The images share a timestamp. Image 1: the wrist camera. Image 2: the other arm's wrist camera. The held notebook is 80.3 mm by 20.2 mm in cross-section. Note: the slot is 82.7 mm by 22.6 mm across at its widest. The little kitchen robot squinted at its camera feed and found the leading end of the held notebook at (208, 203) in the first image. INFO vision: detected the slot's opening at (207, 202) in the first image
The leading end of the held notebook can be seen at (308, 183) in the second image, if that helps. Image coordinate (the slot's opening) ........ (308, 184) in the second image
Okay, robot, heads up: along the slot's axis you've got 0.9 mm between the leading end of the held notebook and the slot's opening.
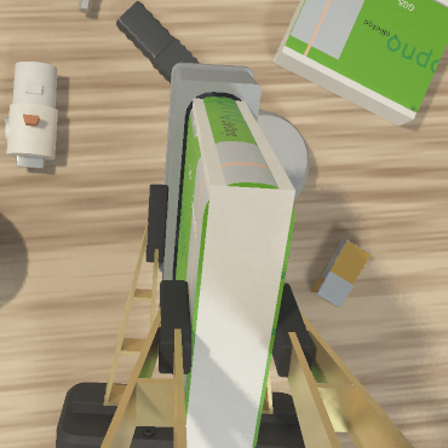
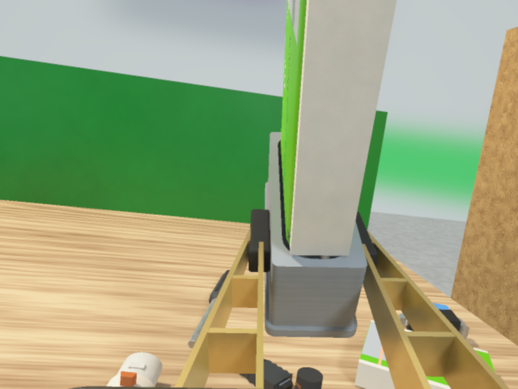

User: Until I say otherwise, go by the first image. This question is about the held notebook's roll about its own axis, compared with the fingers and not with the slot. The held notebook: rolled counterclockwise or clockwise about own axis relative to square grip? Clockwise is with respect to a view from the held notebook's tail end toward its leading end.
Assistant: clockwise
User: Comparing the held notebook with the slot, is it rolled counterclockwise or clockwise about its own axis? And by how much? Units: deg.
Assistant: 0°
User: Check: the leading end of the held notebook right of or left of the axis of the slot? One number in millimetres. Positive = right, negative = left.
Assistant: 0.1
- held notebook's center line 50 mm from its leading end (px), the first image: (218, 261)
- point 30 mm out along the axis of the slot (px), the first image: (213, 233)
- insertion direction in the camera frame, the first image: [0.01, -0.44, 0.90]
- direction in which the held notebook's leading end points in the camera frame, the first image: [0.02, -0.44, 0.90]
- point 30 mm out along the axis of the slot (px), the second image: (315, 113)
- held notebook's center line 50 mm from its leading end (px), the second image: (321, 53)
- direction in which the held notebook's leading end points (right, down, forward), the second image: [-0.02, 0.81, 0.59]
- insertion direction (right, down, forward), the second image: [-0.02, 0.81, 0.59]
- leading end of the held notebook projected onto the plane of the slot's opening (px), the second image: (308, 185)
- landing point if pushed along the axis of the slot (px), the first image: (208, 203)
